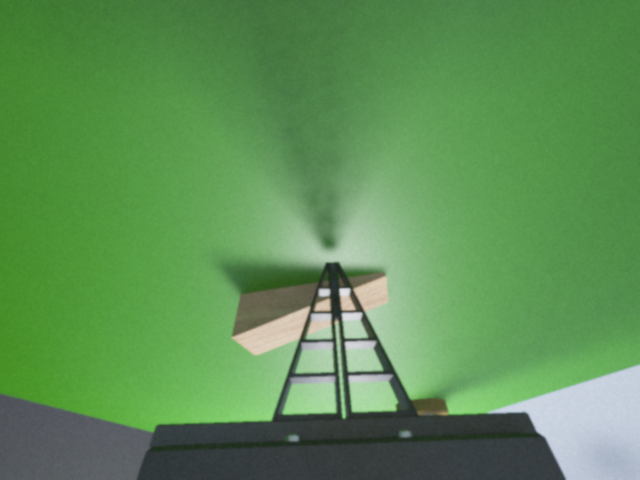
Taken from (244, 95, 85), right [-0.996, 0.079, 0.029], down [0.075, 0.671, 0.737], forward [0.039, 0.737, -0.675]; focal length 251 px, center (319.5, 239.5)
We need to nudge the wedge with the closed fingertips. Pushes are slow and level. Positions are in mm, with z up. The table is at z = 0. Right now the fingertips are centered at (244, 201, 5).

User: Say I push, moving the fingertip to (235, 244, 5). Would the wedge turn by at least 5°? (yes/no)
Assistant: yes

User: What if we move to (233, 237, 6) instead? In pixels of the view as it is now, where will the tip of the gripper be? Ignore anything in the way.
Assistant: (351, 298)

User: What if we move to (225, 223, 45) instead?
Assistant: (378, 356)

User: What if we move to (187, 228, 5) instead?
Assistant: (429, 284)

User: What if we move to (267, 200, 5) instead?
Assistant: (288, 266)

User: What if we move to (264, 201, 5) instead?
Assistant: (294, 267)
